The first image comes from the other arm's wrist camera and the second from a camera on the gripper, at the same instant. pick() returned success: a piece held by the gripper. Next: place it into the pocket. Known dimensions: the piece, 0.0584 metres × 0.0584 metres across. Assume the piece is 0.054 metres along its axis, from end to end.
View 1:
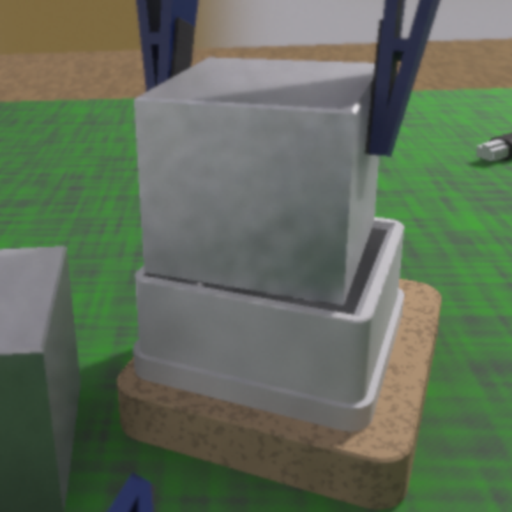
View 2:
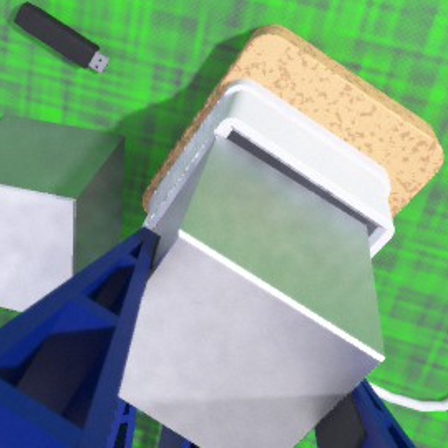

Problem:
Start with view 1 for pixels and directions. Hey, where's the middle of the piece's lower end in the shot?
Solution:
(266, 247)

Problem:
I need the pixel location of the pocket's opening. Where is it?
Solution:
(276, 247)

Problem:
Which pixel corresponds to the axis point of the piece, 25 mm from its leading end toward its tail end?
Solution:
(267, 173)

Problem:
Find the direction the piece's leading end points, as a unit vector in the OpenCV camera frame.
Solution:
[0.04, 0.93, 0.37]

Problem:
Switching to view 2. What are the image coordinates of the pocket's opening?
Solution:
(256, 239)

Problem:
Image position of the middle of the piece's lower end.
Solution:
(247, 237)

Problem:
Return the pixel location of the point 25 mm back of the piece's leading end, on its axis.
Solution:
(237, 287)

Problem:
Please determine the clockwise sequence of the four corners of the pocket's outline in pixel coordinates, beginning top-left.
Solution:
(231, 132), (379, 230), (278, 335), (145, 247)

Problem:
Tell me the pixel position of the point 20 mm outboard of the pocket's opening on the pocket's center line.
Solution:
(249, 279)

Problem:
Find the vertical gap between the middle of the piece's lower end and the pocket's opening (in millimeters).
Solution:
0.1

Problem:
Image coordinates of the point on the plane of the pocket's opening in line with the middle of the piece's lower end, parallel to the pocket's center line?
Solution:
(247, 236)

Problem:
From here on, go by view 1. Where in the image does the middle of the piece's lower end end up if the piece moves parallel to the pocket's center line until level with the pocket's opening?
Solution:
(266, 247)

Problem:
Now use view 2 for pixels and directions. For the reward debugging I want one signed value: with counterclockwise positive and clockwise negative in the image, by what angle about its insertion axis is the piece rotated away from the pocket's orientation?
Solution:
2°

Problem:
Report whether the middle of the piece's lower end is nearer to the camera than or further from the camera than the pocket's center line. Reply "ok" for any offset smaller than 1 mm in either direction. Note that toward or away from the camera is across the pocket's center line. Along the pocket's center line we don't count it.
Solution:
ok
